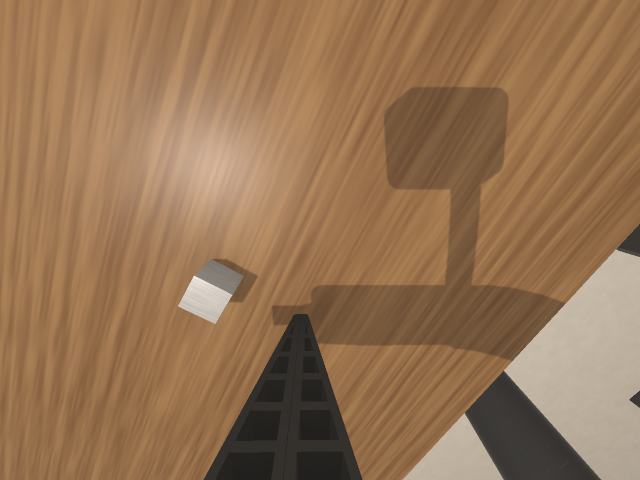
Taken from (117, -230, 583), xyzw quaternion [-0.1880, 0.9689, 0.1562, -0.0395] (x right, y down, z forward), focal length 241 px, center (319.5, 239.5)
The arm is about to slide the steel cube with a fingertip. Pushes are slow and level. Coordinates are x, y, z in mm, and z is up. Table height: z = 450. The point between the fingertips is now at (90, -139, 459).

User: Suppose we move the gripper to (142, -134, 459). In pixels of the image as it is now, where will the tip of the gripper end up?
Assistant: (214, 301)

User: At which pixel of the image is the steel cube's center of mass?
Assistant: (213, 290)

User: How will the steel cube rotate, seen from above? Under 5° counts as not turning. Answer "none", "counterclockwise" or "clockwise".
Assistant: clockwise

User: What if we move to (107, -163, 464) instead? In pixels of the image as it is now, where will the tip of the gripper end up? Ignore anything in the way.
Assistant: (285, 283)
